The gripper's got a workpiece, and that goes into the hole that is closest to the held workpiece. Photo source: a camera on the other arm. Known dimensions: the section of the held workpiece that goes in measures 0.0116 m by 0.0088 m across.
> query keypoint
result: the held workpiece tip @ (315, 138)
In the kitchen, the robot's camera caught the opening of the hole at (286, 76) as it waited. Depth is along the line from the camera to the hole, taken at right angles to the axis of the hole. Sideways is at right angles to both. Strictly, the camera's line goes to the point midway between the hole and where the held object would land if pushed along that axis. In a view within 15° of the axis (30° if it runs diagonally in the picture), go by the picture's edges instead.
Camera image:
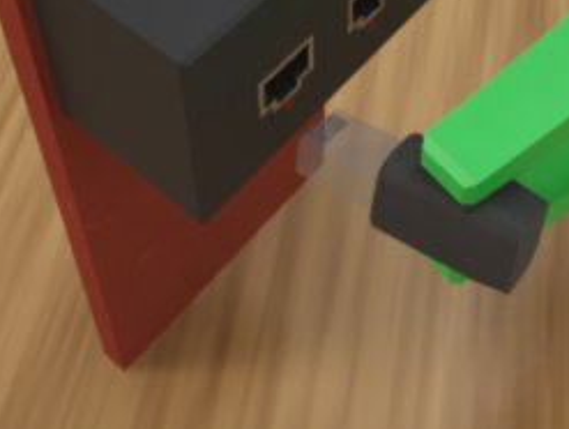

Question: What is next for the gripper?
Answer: Tilt the workpiece's back end 7° down in the image, pivoting on its leading end. Roll it 19° counterclockwise, as seen from its back end. Move the workpiece 5.9 mm up in the image. Then push it straight in.
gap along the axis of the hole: 10.8 mm
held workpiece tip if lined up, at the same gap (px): (334, 108)
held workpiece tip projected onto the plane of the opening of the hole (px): (268, 104)
